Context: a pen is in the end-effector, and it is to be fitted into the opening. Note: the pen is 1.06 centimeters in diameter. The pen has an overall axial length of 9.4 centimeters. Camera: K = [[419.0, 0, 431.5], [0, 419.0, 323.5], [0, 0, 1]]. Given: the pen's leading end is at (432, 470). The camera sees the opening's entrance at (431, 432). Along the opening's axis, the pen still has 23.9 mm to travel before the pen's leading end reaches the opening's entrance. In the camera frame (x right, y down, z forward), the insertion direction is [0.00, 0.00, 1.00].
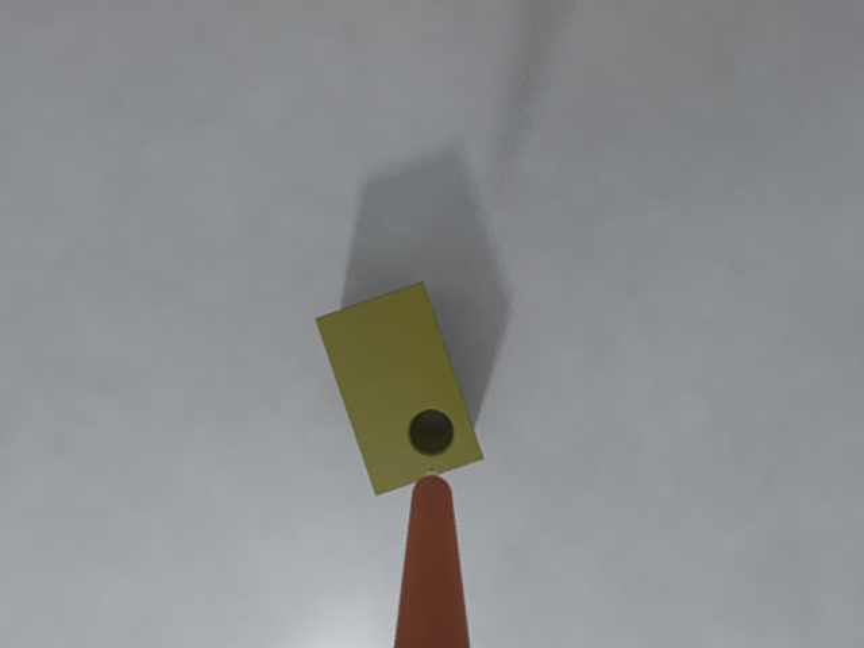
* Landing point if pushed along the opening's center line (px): (432, 447)
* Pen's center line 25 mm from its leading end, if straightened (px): (432, 505)
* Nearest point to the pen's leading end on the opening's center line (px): (431, 452)
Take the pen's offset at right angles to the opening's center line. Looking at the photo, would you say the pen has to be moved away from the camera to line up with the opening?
No
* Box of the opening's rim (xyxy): [409, 409, 453, 454]
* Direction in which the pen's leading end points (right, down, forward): [0.00, 0.00, 1.00]
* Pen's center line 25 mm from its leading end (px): (432, 505)
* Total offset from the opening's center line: 5.5 mm
